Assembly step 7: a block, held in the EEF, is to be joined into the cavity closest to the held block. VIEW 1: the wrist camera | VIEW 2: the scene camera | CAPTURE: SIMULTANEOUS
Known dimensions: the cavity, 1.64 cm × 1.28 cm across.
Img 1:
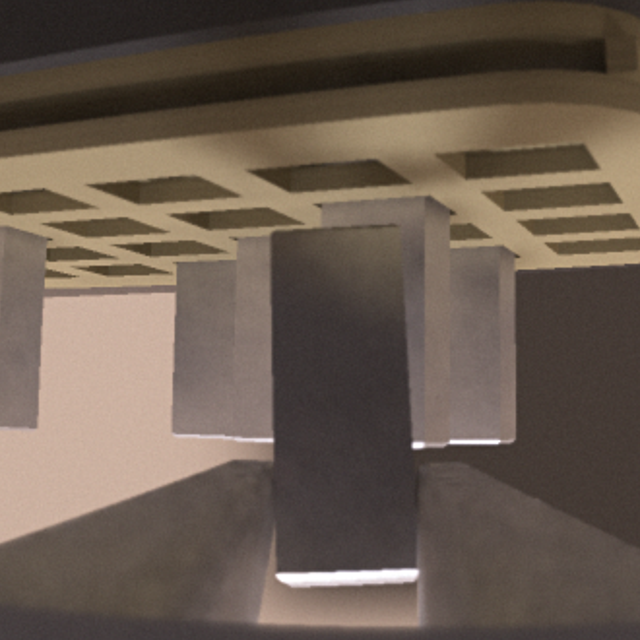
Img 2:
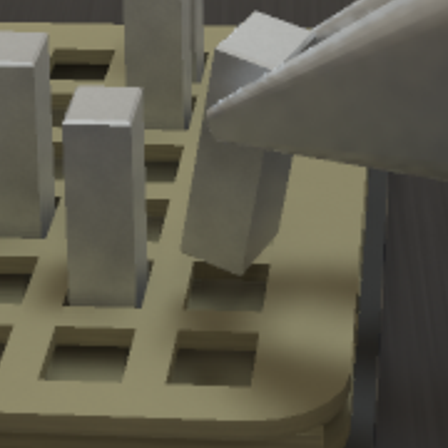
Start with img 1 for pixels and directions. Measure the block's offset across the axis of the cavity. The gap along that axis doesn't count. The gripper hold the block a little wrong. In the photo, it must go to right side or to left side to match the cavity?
Left side

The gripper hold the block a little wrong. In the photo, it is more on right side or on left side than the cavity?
Right side

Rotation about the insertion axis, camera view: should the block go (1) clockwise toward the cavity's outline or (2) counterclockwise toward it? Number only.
2

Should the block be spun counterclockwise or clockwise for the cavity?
Counterclockwise

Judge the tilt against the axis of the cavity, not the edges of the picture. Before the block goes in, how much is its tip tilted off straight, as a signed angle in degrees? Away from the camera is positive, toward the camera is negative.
+12°

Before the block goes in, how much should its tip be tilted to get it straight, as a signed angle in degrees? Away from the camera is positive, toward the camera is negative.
-12°

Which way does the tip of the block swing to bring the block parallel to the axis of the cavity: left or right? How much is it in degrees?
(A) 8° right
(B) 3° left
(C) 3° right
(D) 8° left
C

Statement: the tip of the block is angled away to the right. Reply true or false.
false
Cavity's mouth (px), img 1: [330, 177]
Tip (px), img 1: [337, 243]
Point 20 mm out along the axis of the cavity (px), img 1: [327, 346]
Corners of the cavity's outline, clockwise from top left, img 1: [243, 170], [376, 158], [413, 183], [290, 193]
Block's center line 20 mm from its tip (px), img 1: [343, 412]
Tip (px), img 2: [229, 244]
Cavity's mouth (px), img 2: [227, 286]
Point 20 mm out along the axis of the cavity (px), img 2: [225, 173]
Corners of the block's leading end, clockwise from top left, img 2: [219, 214], [273, 236], [238, 276], [183, 253]
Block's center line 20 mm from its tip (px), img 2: [248, 140]
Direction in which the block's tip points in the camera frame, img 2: [-0.15, 0.89, 0.43]
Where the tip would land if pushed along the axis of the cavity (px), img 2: [229, 290]
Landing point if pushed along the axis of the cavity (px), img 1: [338, 175]
